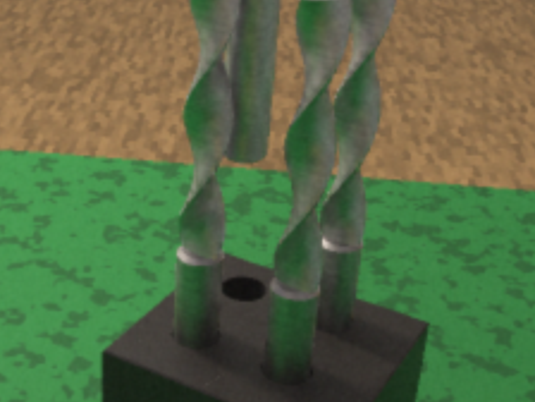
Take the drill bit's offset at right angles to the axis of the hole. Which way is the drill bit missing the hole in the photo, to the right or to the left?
It's missing it to the left.

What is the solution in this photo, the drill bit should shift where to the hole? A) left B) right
B

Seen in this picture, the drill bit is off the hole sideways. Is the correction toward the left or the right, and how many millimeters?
Toward the right, 2 mm

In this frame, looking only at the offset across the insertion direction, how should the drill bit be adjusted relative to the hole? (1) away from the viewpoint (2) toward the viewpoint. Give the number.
1

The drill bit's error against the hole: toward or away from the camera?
Toward
